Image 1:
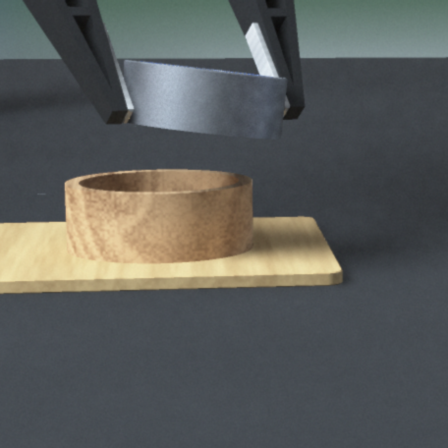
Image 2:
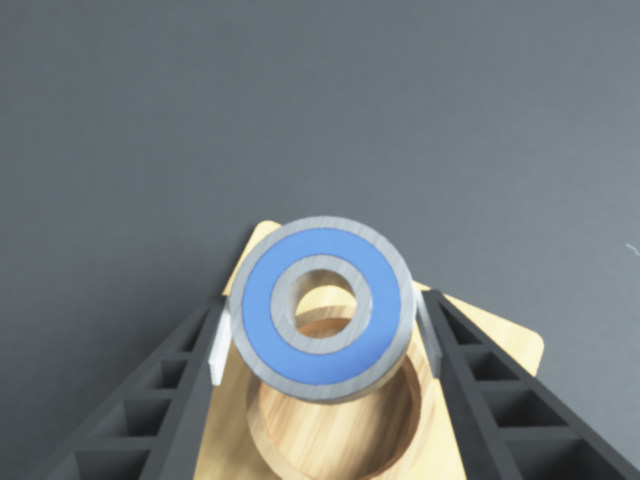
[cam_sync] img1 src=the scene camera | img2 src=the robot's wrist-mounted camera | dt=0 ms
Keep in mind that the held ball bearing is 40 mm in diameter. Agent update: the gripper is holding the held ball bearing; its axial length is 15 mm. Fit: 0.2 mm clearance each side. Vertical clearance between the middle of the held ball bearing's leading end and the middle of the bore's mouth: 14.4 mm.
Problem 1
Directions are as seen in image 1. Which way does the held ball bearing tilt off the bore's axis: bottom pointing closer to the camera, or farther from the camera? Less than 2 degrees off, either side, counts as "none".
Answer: closer
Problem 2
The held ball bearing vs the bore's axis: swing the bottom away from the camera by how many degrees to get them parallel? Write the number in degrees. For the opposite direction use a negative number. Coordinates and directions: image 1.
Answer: 4
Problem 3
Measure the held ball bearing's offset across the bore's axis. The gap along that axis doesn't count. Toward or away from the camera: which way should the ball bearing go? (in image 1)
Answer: Away from the camera
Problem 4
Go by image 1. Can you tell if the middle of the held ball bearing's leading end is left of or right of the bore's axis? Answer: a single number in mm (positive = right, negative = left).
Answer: 10
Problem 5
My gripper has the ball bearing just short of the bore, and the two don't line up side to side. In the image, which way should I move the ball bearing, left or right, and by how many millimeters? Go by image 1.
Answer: Left, 10 mm
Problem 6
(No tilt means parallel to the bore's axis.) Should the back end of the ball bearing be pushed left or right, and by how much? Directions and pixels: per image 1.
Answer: Left, 7°
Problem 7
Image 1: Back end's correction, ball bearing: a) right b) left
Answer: b
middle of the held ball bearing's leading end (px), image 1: [199, 129]
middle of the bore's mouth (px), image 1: [159, 181]
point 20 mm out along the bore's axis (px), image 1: [157, 102]
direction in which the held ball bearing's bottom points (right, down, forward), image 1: [-0.12, 0.99, 0.09]
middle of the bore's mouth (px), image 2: [341, 397]
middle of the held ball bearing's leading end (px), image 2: [327, 317]
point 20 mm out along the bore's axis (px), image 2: [346, 389]
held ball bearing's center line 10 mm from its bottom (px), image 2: [322, 308]
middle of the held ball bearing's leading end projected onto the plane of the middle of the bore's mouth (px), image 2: [325, 329]
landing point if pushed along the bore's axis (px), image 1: [200, 187]
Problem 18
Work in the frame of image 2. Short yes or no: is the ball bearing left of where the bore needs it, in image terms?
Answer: Yes
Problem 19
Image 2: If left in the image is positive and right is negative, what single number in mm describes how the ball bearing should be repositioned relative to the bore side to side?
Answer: -4 mm
